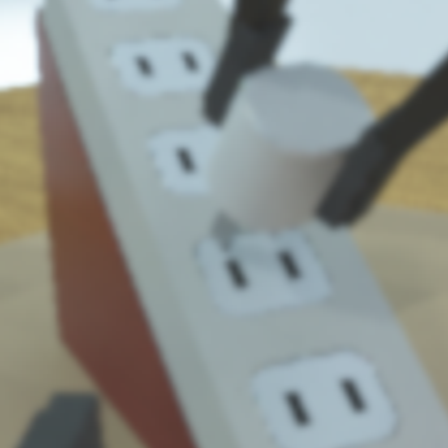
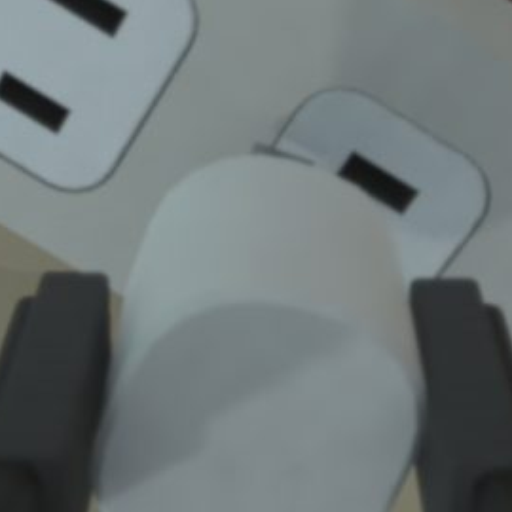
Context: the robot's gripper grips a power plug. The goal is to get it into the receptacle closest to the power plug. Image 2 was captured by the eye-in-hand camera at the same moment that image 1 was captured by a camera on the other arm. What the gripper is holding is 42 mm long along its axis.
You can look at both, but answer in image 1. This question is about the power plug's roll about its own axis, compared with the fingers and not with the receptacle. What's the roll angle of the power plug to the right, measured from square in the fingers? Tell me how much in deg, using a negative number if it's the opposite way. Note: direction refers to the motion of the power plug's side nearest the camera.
-19
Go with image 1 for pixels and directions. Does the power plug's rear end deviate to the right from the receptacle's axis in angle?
yes
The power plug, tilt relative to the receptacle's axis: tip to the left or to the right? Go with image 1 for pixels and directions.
left
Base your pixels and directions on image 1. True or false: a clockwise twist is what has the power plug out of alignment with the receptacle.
False
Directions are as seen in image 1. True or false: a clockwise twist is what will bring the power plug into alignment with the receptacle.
True
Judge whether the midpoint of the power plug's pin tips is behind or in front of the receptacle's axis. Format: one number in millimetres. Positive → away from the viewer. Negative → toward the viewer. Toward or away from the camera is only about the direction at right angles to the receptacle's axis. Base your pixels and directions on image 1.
+6.0
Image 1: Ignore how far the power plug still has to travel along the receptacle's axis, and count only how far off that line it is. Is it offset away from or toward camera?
Away
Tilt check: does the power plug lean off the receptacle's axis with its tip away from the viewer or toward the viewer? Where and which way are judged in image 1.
away
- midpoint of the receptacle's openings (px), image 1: (263, 269)
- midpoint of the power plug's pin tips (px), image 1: (242, 234)
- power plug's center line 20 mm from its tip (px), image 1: (272, 177)
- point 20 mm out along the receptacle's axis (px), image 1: (284, 206)
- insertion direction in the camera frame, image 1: [-0.26, 0.61, 0.75]
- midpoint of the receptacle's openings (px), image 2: (344, 228)
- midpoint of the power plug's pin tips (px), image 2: (260, 209)
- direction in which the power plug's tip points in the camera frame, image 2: [0.02, -0.39, 0.92]
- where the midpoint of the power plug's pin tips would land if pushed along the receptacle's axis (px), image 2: (263, 200)
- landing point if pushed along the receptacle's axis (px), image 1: (240, 240)
